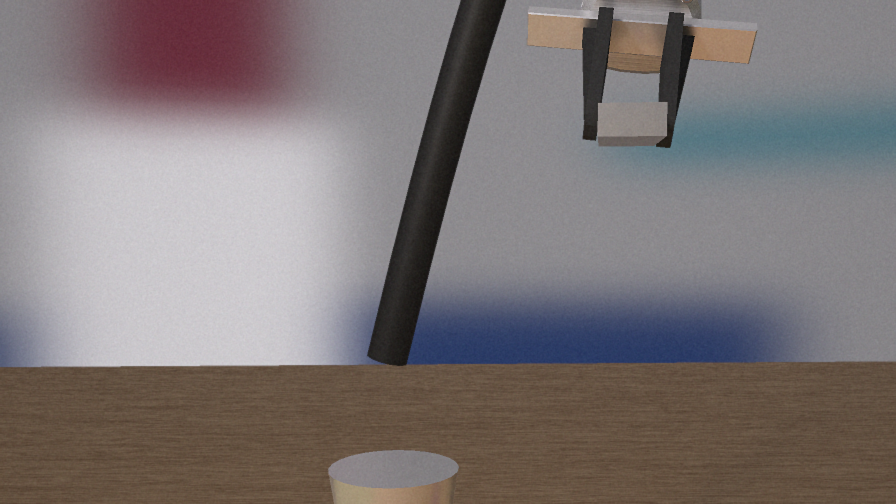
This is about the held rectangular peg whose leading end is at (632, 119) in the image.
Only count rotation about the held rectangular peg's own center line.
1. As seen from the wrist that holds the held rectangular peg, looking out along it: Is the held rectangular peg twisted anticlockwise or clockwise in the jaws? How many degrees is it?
Clockwise, 6°
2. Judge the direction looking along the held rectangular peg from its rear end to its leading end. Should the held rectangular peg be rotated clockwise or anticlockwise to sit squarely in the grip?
Anticlockwise
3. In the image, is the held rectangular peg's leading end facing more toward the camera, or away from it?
Toward
